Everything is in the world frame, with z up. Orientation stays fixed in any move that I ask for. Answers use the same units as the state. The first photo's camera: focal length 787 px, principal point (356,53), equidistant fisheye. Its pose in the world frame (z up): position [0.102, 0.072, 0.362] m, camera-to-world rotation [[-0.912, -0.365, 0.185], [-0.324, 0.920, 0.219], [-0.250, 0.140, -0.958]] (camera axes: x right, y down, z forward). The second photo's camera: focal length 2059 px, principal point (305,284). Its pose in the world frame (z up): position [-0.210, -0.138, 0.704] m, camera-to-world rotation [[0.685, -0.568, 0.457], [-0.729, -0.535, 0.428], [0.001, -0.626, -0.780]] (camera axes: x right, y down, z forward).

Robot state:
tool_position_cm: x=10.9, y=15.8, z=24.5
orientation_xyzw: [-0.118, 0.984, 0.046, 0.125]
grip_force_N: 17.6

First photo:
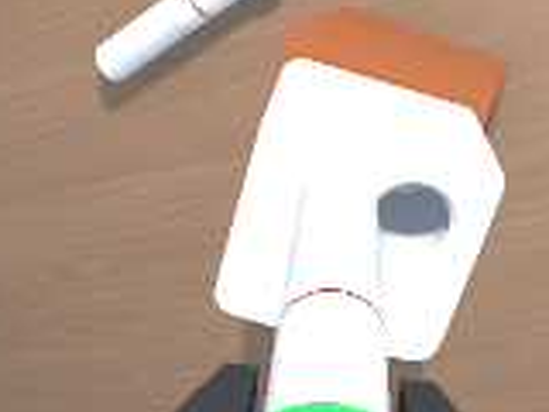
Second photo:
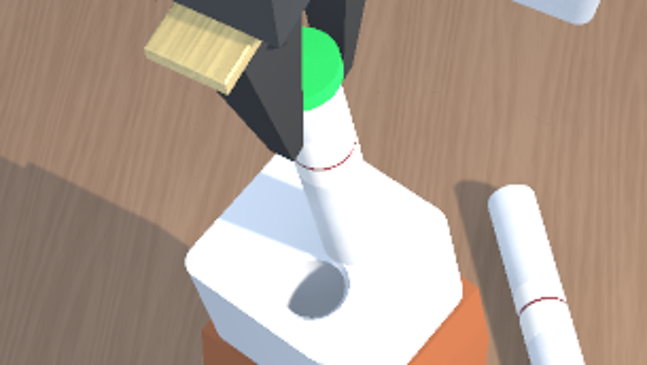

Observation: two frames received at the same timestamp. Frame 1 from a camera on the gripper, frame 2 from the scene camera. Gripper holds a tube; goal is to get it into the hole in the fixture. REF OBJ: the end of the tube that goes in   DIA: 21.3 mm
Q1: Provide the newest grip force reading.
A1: 17.6 N

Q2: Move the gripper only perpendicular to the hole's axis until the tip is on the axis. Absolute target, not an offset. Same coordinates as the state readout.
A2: x=8.8, y=15.8, z=23.9
